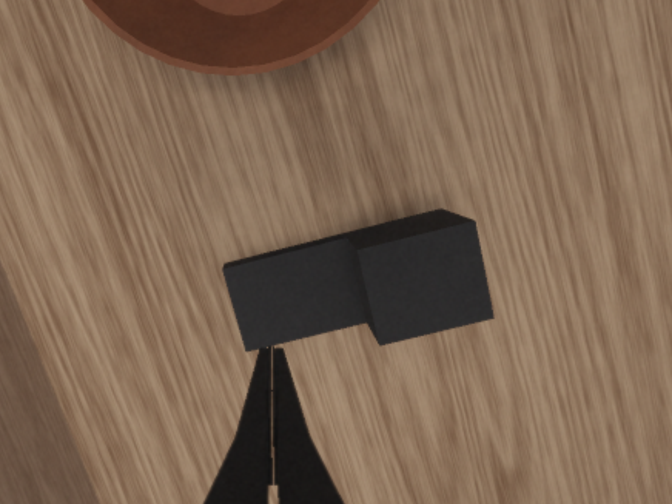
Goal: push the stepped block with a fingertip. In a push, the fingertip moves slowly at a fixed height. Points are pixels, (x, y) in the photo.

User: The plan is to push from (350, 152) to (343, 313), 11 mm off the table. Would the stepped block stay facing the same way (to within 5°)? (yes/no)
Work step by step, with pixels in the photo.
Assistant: In the photo, it goes mostly down.
The center of mass is at (378, 278). Projected to the push's height, it's at (375, 274).
The push's line passes left of the center of mass.
Pushing down, left of the center of mass, turns it counterclockwise.
Answer: no
